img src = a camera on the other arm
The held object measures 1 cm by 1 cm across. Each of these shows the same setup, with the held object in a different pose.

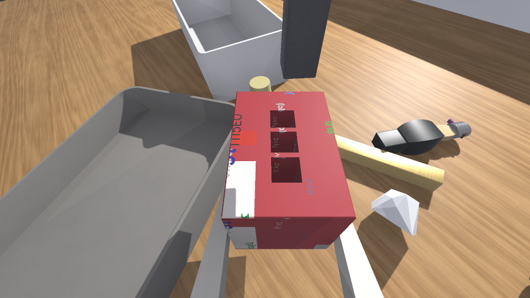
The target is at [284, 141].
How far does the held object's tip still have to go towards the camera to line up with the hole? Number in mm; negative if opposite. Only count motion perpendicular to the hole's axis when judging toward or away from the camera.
8.0
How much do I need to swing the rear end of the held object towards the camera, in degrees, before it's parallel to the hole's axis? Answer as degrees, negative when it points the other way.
0.4
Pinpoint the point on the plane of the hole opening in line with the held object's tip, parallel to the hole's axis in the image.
[289, 127]
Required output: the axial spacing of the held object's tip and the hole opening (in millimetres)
27.2 mm

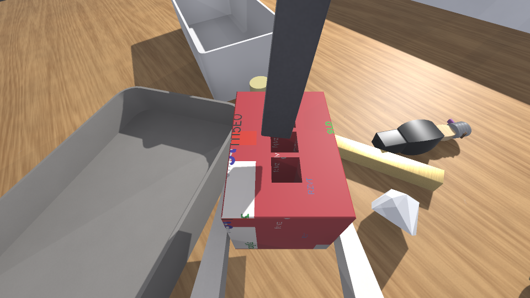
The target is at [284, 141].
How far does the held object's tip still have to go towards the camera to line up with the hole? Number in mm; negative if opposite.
-3.0
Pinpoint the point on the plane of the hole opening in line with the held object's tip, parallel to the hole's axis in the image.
[274, 146]
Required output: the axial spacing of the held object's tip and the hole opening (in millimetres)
11.6 mm

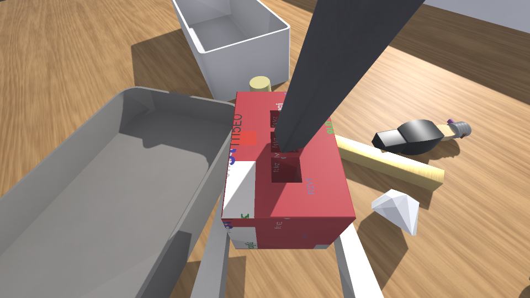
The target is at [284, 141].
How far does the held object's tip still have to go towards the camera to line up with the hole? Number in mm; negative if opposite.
0.4
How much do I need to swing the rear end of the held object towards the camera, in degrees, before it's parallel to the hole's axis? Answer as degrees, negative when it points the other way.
-17.7
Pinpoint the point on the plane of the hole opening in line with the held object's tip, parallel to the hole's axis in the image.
[289, 141]
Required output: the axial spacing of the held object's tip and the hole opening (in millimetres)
1.9 mm

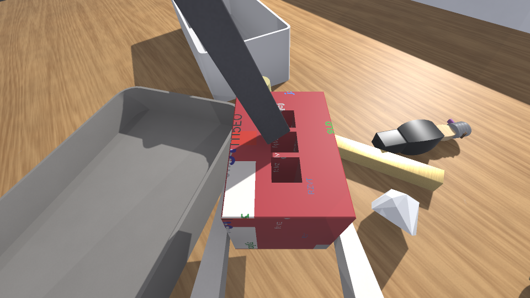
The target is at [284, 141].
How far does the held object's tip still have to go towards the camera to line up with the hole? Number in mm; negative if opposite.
1.5
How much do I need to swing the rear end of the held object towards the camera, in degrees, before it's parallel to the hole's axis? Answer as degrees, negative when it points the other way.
6.3
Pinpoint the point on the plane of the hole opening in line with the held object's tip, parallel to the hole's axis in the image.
[274, 138]
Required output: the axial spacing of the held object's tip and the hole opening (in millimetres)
4.1 mm
